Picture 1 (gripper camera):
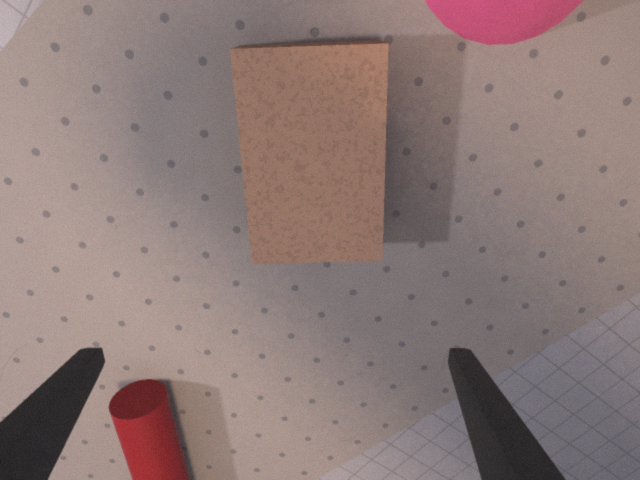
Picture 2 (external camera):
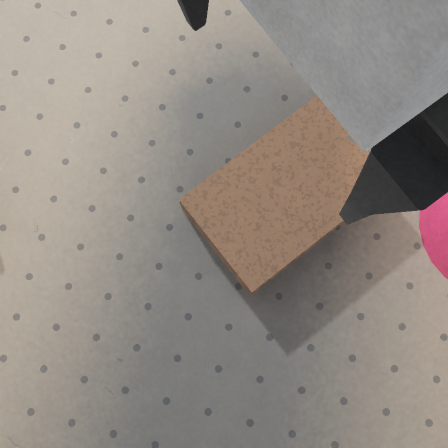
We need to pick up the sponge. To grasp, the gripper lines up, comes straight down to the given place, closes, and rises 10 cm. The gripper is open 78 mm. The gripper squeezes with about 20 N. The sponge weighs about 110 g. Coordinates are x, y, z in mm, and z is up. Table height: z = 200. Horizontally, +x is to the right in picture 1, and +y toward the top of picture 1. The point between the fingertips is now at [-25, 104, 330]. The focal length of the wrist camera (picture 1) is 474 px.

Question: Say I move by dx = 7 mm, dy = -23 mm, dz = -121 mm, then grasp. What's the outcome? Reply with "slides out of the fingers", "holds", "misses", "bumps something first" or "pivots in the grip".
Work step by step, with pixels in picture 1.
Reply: Open fingertips: [232, 230] and [395, 230]
Their height above the table: 9 mm
Way in: clear.
The fingers overlap it by 16 mm from their tips.
Width at the pads: 58 mm
Once gripped, the pads press on it head-on.
Weight: about 110 g
Center of mass: [313, 156], 37 mm horizontally from the middle of where it's gripped
The pads can hold that.
Answer: holds
